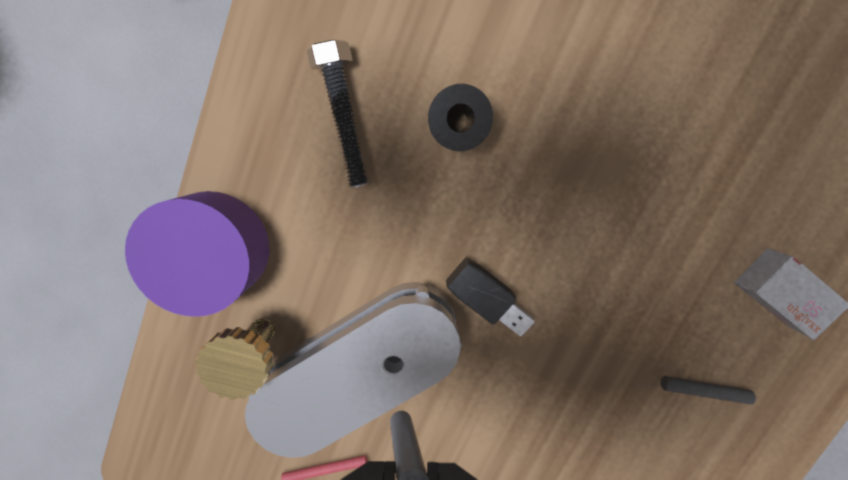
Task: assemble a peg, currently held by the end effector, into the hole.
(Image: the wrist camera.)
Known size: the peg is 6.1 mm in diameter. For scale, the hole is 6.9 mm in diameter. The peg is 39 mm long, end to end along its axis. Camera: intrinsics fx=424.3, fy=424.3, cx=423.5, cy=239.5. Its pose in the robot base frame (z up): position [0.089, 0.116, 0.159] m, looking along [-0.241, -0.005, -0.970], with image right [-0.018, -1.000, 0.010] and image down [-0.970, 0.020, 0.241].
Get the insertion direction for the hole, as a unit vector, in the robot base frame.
[0.00, 0.00, -1.00]
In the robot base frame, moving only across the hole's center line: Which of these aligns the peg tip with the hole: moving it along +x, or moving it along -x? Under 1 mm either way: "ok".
-x
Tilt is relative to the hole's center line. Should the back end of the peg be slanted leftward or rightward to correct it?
It should be slanted leftward.
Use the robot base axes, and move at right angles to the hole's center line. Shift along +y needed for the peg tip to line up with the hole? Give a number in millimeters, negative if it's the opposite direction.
4.3
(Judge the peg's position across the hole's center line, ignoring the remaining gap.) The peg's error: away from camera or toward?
Toward the camera.
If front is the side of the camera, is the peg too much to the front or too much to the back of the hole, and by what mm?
Too much to the front, 4.1 mm.
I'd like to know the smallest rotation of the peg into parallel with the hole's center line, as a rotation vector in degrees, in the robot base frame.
[-7, -20, 0]
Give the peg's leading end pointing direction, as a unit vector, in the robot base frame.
[-0.33, 0.11, -0.94]
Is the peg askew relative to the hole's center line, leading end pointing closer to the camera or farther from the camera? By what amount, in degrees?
20 deg farther
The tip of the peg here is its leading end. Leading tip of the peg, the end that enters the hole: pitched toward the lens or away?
Away
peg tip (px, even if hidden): [400, 421]
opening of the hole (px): [393, 365]
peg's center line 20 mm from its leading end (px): [406, 448]
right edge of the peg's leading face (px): [409, 421]
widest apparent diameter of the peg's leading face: 17 px
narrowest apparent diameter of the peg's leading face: 16 px
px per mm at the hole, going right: 2.8
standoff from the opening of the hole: 35.3 mm
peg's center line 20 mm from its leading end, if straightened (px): [397, 477]
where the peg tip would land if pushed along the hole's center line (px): [405, 356]
